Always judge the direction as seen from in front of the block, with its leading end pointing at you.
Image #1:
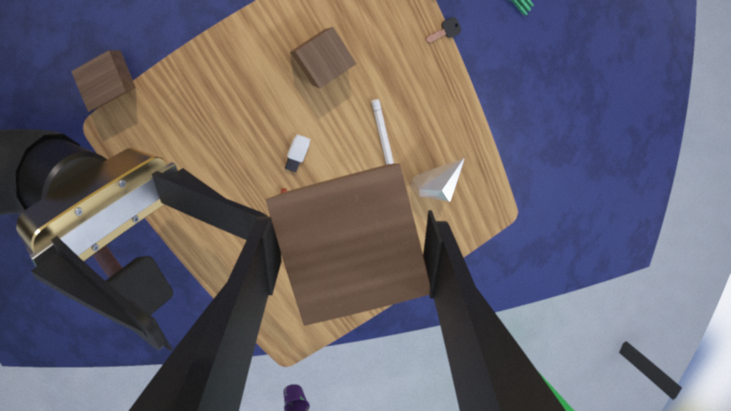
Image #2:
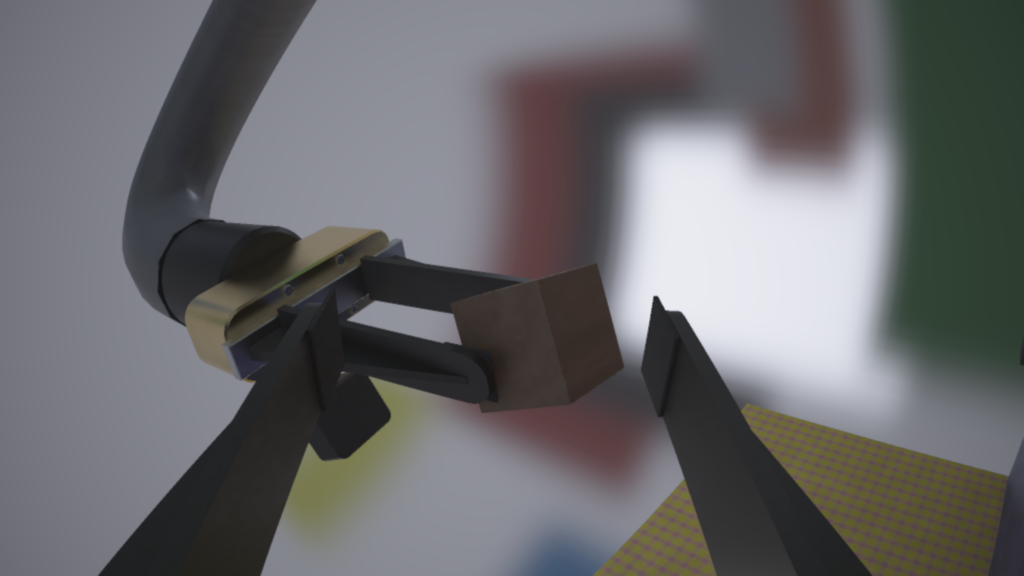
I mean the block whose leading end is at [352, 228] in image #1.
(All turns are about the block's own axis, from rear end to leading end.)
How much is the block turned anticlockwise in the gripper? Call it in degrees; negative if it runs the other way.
-16
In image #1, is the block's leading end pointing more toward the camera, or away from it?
Away
